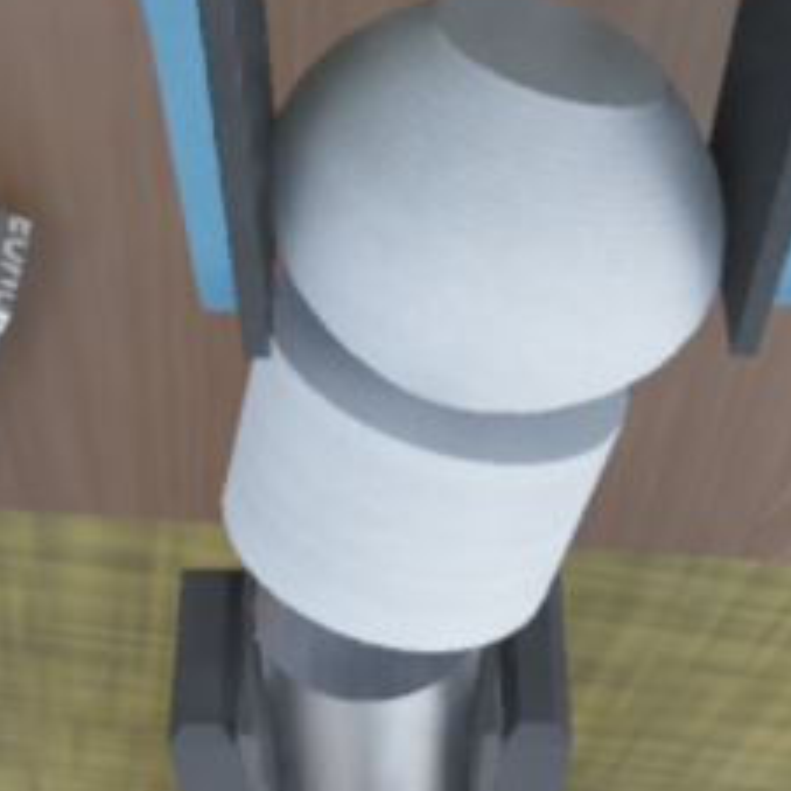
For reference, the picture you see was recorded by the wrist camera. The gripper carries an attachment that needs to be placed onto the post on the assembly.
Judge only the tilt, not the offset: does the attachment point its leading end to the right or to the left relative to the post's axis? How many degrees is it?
15° left
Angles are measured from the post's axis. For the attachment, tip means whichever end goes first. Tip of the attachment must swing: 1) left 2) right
2
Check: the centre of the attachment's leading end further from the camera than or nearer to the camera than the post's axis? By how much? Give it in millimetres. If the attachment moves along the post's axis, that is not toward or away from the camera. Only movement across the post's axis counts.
1 mm nearer
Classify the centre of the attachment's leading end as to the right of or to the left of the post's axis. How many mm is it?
2 mm right
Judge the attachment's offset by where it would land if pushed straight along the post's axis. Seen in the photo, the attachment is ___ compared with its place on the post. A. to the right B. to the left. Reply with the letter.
A
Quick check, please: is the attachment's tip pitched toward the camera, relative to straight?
Yes
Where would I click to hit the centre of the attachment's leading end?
[388, 533]
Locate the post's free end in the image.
[368, 603]
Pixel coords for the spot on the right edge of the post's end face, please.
[482, 601]
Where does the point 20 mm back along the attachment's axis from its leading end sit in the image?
[453, 336]
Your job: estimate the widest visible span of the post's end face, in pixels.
228
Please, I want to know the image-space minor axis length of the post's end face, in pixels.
189
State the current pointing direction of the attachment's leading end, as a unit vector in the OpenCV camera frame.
[-0.25, 0.65, 0.72]
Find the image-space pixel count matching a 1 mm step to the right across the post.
10.6
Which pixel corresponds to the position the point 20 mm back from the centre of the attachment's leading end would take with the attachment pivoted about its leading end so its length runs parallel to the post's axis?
[386, 370]
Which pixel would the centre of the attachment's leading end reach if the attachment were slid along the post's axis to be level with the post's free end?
[388, 608]
